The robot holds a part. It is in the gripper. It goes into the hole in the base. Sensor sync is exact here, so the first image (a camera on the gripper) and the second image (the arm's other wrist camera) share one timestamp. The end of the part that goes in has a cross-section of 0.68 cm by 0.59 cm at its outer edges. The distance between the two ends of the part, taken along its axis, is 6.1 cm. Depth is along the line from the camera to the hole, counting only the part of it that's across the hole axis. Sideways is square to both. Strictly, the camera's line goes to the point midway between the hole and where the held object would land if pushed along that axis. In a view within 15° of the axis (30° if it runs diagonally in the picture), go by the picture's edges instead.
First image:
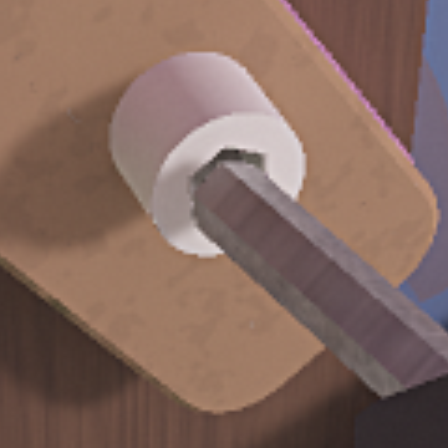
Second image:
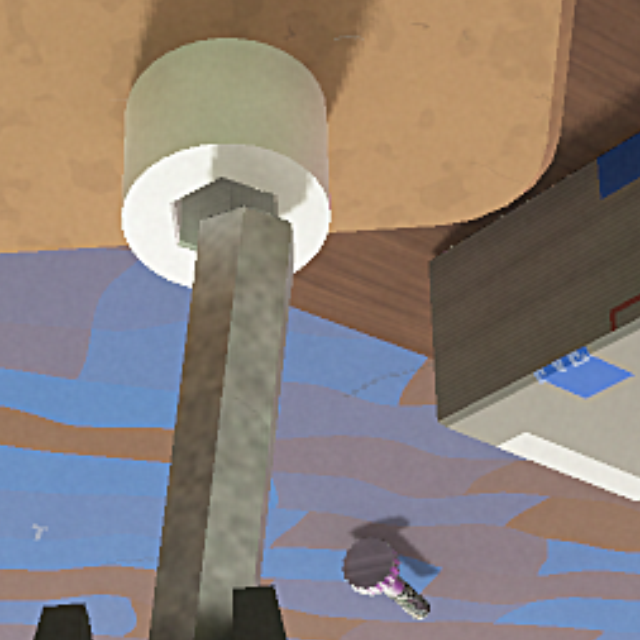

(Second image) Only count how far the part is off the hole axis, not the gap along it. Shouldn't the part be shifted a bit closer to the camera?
No
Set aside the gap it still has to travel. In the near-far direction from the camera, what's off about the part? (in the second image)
It's too near the camera.
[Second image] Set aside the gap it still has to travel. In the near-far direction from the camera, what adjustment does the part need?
Move it farther from the camera.
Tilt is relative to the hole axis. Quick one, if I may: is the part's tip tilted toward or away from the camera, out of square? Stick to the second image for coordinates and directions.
Toward
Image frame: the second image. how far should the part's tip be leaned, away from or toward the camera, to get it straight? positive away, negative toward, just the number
+9.9°
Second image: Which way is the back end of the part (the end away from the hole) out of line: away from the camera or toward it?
Away from the camera
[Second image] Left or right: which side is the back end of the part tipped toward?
Left
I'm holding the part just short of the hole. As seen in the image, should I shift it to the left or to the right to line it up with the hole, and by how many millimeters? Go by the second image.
To the left, 1.5 mm
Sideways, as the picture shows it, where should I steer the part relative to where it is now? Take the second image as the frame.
Further left
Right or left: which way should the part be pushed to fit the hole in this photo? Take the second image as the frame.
It should be pushed to the left.
